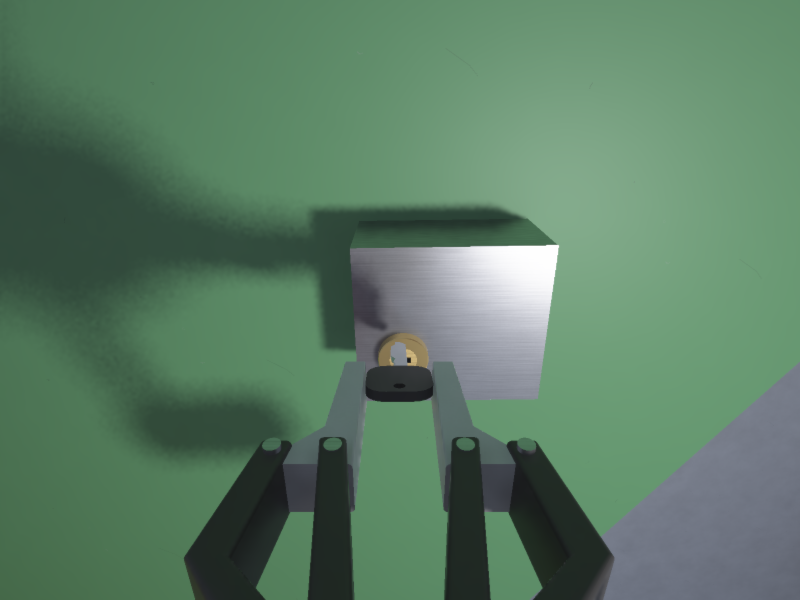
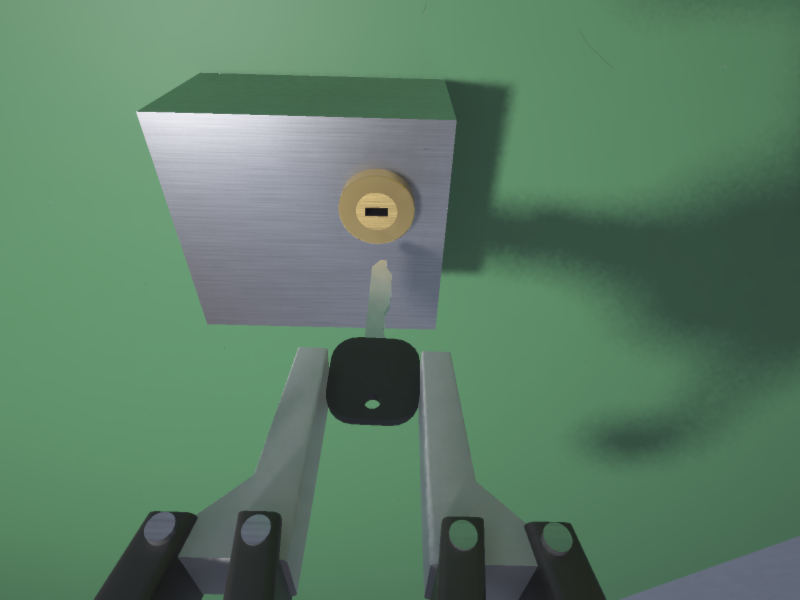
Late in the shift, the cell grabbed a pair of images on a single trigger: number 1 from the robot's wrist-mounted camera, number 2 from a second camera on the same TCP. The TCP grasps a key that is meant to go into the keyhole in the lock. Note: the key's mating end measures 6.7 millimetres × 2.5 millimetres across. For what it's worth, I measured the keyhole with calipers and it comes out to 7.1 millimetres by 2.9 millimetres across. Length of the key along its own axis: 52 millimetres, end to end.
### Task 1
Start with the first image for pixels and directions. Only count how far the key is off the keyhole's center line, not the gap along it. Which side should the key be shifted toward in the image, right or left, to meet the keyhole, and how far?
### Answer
Right, 2.5 mm

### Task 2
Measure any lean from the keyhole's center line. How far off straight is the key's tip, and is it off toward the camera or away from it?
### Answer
11°, away from the camera

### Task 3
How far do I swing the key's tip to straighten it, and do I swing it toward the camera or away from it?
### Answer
11°, toward the camera

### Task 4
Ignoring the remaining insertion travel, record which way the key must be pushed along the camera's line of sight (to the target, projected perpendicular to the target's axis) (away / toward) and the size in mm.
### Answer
Away, 13.1 mm

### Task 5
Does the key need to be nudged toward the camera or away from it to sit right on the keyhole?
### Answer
Away from it
